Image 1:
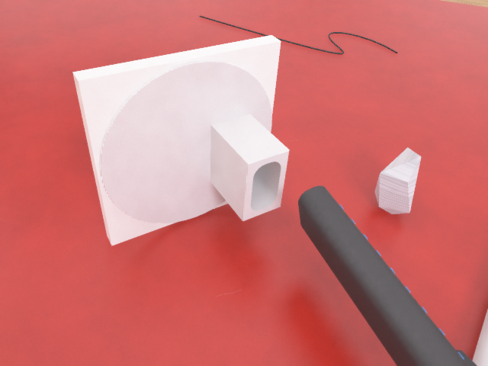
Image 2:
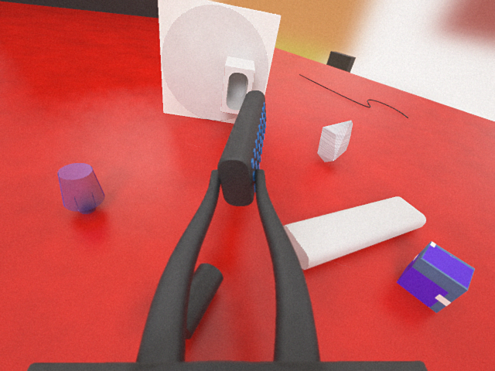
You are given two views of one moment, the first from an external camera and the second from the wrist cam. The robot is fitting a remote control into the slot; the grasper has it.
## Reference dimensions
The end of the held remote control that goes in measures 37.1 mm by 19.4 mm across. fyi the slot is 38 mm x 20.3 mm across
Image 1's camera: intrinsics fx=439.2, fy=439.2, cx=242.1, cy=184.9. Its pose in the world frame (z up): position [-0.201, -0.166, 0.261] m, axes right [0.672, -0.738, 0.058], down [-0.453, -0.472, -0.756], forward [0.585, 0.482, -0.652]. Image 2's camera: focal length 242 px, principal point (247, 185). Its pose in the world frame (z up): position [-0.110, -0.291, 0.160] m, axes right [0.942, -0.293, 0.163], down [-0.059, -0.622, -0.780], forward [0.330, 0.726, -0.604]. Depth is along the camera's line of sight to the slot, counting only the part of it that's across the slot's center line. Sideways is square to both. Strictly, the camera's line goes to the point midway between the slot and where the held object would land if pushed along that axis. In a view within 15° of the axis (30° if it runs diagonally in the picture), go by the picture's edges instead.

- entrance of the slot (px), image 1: (265, 187)
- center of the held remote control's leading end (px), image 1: (312, 206)
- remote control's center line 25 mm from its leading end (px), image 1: (333, 235)
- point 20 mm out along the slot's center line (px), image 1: (283, 206)
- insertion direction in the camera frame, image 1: [-0.51, -0.58, 0.63]
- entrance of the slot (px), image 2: (236, 92)
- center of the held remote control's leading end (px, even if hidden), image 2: (256, 109)
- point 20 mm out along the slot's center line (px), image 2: (236, 98)
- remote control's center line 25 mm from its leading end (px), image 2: (253, 119)
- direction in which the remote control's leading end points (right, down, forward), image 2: [0.13, -0.62, 0.78]
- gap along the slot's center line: 22.9 mm
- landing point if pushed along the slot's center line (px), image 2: (255, 101)
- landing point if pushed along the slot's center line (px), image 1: (290, 185)
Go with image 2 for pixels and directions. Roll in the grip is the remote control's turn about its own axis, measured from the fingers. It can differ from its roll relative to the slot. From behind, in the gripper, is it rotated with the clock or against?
against
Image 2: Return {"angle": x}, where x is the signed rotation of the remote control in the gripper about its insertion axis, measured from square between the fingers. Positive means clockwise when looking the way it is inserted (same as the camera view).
{"angle": -5}
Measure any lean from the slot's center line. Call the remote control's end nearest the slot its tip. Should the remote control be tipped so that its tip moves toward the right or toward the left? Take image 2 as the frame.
Its tip should move toward the left.
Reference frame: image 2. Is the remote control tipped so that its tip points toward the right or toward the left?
Its tip points toward the right.
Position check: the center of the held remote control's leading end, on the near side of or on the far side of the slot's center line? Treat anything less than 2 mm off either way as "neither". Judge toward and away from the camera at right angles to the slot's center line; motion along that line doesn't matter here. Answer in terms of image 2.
far side
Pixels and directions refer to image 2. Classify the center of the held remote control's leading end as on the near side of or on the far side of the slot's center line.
far side
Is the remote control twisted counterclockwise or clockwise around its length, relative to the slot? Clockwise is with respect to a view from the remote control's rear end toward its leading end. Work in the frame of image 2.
counterclockwise
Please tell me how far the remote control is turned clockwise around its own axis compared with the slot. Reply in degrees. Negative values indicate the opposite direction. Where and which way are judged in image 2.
-15
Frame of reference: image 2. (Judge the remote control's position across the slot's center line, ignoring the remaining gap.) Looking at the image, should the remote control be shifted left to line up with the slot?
Yes
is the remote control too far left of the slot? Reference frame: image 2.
no
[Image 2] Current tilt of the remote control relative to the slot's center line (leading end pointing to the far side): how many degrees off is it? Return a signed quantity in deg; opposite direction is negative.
0
